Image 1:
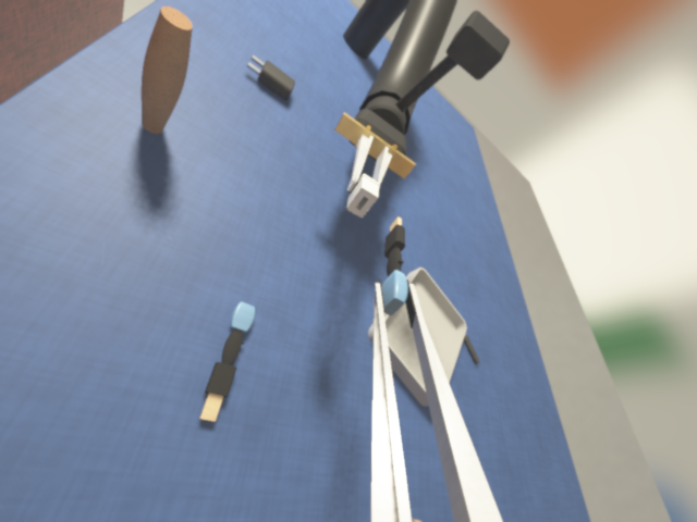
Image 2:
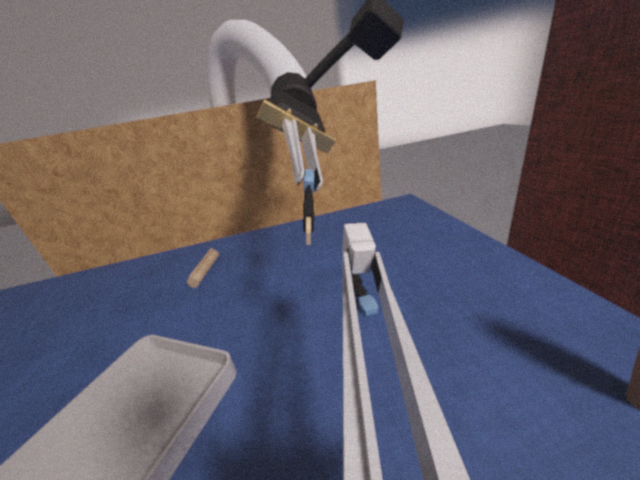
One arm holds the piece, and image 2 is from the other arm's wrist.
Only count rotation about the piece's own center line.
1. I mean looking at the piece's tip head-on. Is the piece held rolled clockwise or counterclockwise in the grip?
counterclockwise
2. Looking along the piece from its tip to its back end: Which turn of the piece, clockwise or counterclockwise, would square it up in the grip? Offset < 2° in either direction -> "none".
clockwise
